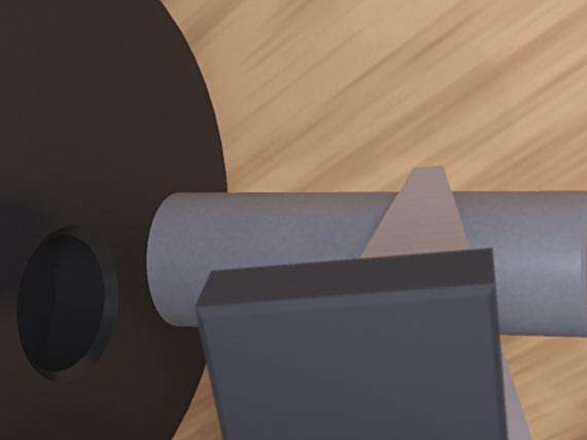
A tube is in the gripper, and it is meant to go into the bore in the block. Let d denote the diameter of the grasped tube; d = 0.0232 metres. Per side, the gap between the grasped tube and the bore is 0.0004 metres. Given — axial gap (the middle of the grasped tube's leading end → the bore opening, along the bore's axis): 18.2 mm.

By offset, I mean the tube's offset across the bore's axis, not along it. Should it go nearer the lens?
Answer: Yes
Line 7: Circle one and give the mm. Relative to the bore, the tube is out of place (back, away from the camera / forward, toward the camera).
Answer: Back, away from the camera, 5 mm
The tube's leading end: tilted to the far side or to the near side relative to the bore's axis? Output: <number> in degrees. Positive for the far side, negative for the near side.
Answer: -4.6
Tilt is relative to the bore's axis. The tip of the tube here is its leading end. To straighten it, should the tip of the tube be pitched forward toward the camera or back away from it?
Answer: The tip should be pitched back away from the camera.
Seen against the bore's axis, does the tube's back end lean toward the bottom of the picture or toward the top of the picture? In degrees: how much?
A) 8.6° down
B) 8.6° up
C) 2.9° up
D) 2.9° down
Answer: C
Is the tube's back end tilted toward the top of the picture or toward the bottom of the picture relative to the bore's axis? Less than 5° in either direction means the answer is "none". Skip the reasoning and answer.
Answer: none
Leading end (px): (180, 259)
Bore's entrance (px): (70, 303)
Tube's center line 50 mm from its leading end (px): (460, 262)
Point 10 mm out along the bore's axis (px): (119, 307)
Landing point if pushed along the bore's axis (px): (92, 253)
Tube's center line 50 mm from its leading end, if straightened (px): (452, 277)
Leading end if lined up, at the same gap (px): (160, 311)
